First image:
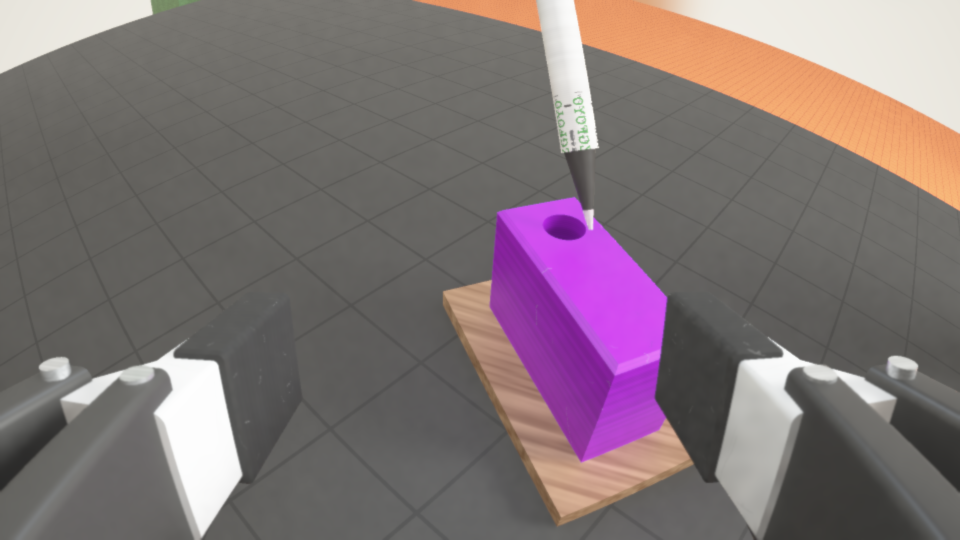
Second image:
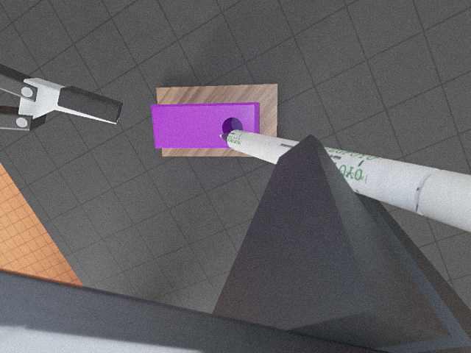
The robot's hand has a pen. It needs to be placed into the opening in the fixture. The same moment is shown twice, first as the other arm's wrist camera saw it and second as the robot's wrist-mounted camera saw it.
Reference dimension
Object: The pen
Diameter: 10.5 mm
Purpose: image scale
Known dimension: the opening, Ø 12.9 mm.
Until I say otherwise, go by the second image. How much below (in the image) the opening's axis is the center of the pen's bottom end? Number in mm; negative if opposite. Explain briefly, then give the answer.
Leading end at [220, 135], opening at [232, 128]
Gap along the axis ≈ 3.1 mm
Pushed straight in, it lands at [221, 134]
Its miss has a component of 7.0 px toward the bottom of the picture
Scale that way ≈ 1.64 px/mm
Offset = 7.0 / 1.64 = 4.3 mm
=> 4.3

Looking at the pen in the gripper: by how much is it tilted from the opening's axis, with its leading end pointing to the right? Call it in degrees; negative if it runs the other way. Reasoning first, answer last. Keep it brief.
Leading end at [220, 135]
50 mm back along its center line: [262, 146]
If it were straight, that would be at [198, 148]
The difference has a component of 61.3 px to the right
At about 2.26 px/mm, that's 61.3 / 2.26 = 27.1 mm
Its tail end leans asin(27.1 / 50) = 33° that way, so its leading end points to the left
=> -33

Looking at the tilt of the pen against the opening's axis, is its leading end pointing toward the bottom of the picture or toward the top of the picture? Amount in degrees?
0°

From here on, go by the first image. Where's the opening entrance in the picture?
[564, 227]

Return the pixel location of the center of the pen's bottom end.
[590, 229]

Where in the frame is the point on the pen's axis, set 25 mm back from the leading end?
[578, 141]

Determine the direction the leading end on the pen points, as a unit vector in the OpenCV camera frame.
[0.15, 0.98, 0.16]

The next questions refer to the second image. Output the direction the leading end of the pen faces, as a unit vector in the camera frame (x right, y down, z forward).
[-0.43, -0.24, 0.87]

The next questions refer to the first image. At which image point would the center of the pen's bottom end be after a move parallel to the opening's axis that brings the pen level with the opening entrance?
[588, 238]
